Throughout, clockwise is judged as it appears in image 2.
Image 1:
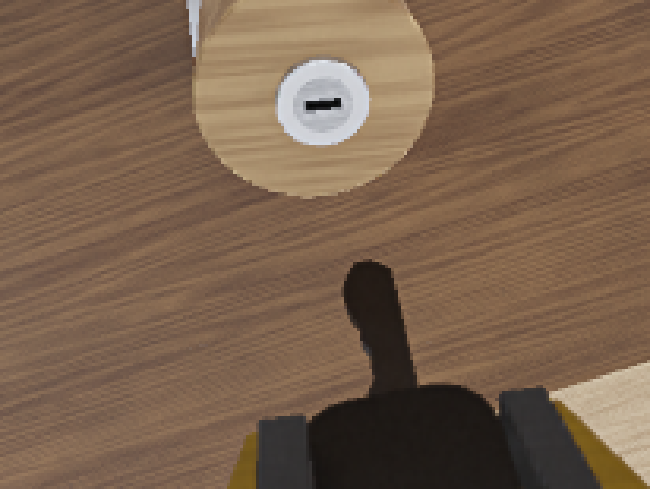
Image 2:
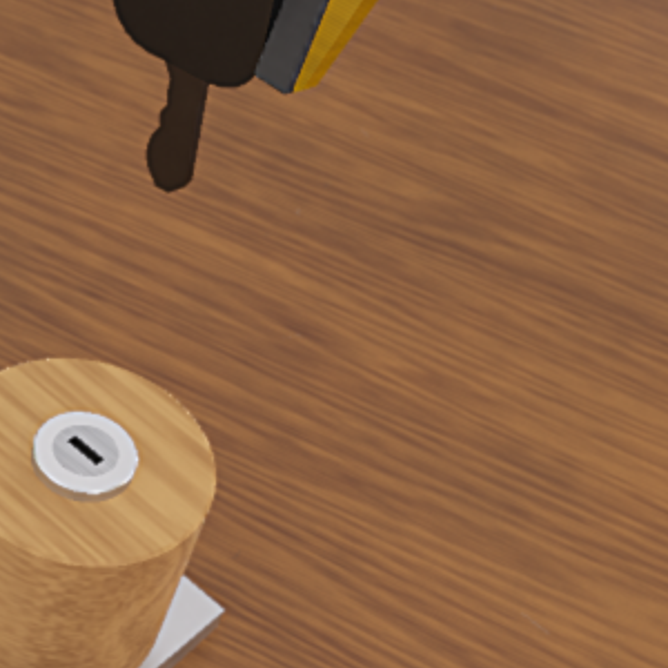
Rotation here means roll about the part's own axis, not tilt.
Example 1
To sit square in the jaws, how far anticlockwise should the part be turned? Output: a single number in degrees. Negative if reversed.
-7
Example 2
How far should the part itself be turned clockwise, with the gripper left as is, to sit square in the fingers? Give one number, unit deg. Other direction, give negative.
7
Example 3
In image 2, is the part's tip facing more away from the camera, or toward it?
away
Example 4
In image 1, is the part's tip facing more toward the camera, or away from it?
away
